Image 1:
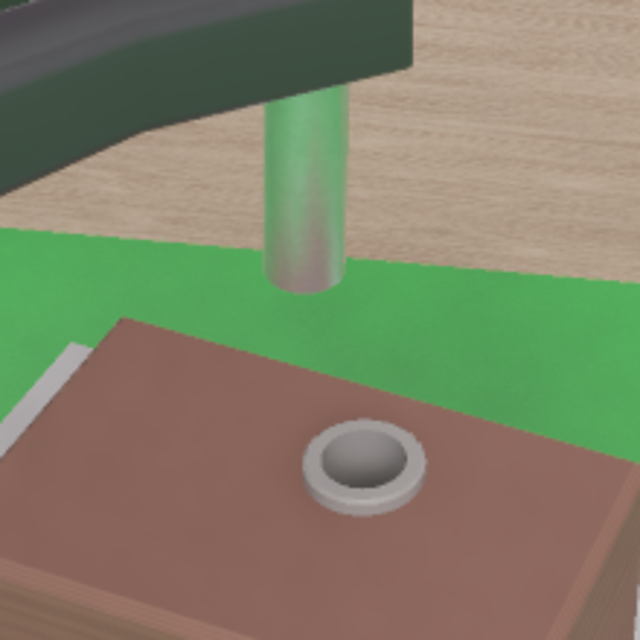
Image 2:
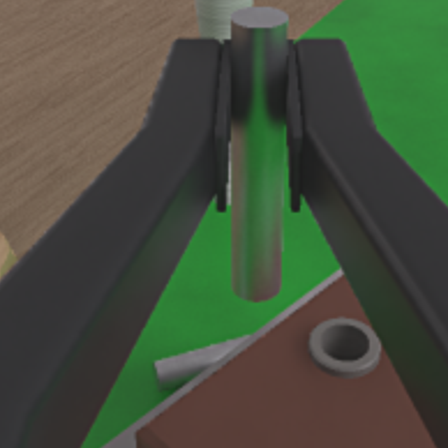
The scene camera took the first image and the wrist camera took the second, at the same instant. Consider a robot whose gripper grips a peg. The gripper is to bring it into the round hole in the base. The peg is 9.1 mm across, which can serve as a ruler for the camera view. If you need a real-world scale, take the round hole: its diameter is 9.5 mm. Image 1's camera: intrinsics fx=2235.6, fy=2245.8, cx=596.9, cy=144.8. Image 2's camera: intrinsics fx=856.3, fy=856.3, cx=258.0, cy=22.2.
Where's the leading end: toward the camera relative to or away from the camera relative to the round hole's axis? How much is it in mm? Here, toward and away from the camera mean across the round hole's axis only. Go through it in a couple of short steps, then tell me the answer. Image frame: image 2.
Image 2: leading end at (256, 284), round hole at (344, 342)
Image 1: leading end at (304, 268), round hole at (364, 458)
Let g be the gap along the axis, d the offset away from image 2's camera, and s the offset to the right in image 2
s ≈ -16.7 mm
In image 2 it looks 8.3 mm out along the axis: 0.72 g + 0.7 d + 0.05 s = 8.3
In image 1 it looks -6.6 mm across the axis (right is positive): 0.96 d + 0.28 s = -6.6
Solving: g = 14.6 mm, d = -2.0 mm
Answer: toward, 2.0 mm
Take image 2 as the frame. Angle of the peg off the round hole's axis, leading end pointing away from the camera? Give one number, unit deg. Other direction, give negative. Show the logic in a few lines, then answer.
Leading end at (256, 284)
50 mm back along its center line: (259, 31)
If it were straight, that would be at (255, 35)
The difference has a component of 3.6 px away from the camera
At about 2.67 px/mm, that's 3.6 / 2.67 = 1.3 mm
Its upper end leans asin(1.3 / 50) = 1° that way, so its leading end points toward the camera
Answer: -1
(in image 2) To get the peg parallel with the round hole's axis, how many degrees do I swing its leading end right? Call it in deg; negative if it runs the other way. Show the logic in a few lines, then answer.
Leading end at (256, 284)
50 mm back along its center line: (259, 31)
If it were straight, that would be at (255, 35)
The difference has a component of 2.7 px right
At about 6.29 px/mm, that's 2.7 / 6.29 = 0.4 mm
Its upper end leans asin(0.4 / 50) = 0° that way
Answer: 0
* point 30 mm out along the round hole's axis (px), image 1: (363, 241)
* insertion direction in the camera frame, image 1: [-0.06, 0.82, 0.57]
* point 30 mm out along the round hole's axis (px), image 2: (351, 212)
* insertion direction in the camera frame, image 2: [0.00, 0.91, 0.41]
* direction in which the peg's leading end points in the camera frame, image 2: [-0.01, 0.92, 0.38]
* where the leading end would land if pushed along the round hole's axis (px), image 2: (256, 346)
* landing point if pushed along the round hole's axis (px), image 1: (306, 368)
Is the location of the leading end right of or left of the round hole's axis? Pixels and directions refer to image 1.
left
